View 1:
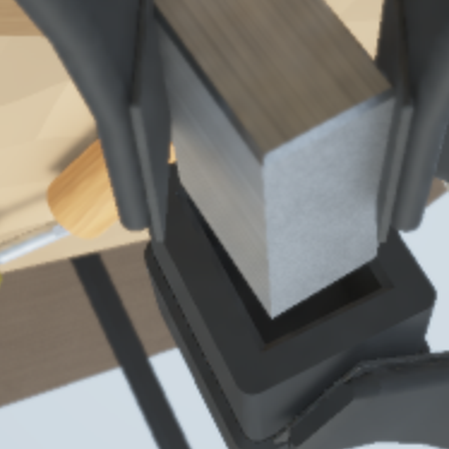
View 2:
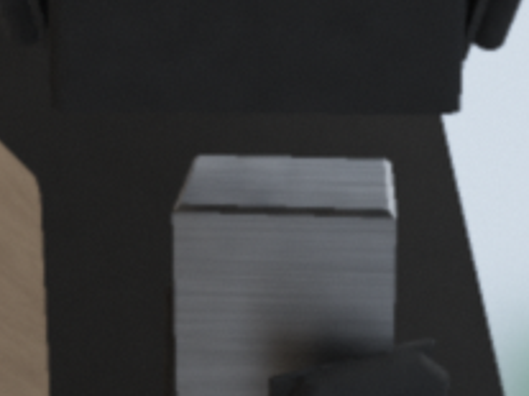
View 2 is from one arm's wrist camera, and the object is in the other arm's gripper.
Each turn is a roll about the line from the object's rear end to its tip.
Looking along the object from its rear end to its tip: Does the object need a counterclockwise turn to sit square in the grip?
No
